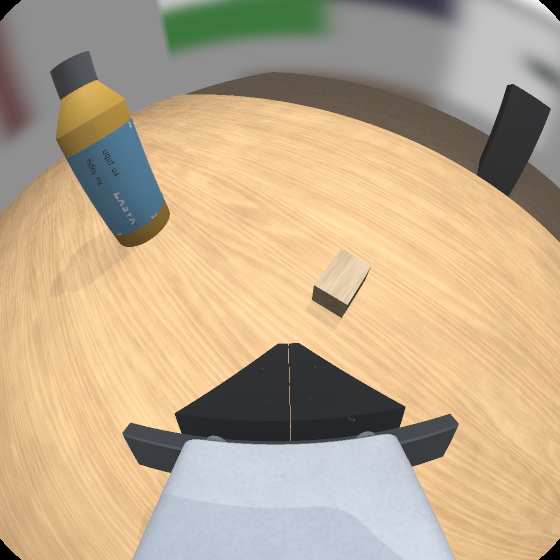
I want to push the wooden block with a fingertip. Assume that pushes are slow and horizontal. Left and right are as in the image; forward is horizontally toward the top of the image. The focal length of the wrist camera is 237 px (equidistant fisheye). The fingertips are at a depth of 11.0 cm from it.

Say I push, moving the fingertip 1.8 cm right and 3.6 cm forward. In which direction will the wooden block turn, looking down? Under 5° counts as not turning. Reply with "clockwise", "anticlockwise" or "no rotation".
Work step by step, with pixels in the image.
The push goes from (288, 355) to (320, 290).
In the image, it goes mostly up.
The center of mass is at (341, 282).
The push's line passes left of the center of mass.
Pushing up, left of the center of mass, turns it clockwise.
Answer: clockwise
